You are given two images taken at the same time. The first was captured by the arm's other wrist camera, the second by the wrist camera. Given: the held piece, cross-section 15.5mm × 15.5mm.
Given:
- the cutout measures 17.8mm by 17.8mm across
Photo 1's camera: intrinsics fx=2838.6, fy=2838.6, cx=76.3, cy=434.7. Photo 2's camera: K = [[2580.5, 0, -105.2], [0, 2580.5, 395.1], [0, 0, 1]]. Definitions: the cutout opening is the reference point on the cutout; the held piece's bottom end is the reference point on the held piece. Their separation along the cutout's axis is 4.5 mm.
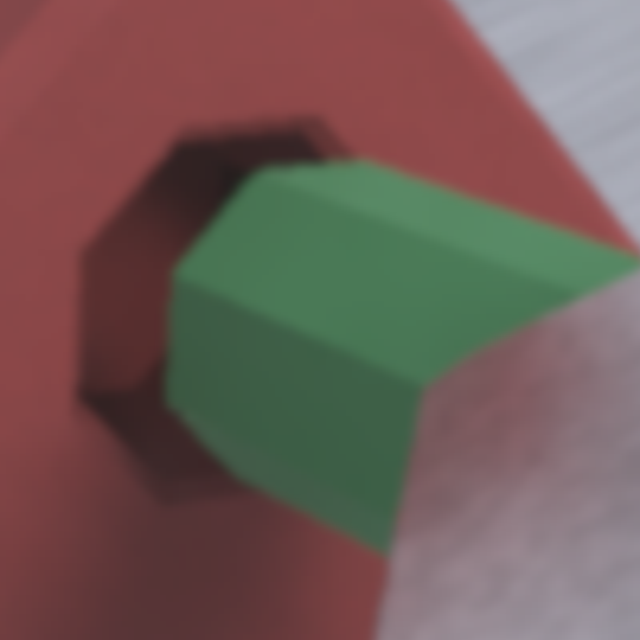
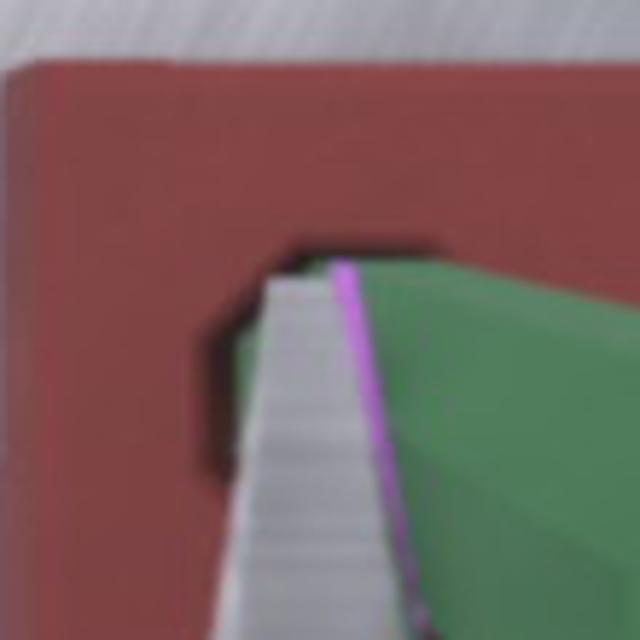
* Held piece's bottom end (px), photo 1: [302, 320]
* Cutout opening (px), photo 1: [241, 312]
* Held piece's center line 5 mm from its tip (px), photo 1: [362, 346]
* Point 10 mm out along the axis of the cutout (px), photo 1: [358, 365]
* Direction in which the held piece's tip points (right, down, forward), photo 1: [-0.51, -0.29, 0.81]
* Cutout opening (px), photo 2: [361, 405]
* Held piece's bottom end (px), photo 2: [374, 398]
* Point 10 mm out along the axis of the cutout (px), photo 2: [396, 425]
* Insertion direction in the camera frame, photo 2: [-0.01, -0.10, 0.99]
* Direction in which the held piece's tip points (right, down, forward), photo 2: [-0.01, -0.10, 0.99]
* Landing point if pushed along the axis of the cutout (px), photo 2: [359, 390]
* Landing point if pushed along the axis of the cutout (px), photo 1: [251, 297]
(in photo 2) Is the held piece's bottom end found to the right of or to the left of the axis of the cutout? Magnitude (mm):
Left, 0.1 mm
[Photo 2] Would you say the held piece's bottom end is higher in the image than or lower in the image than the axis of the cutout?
Higher
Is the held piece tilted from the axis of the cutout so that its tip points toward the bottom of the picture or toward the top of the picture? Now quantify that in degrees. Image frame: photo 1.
0°
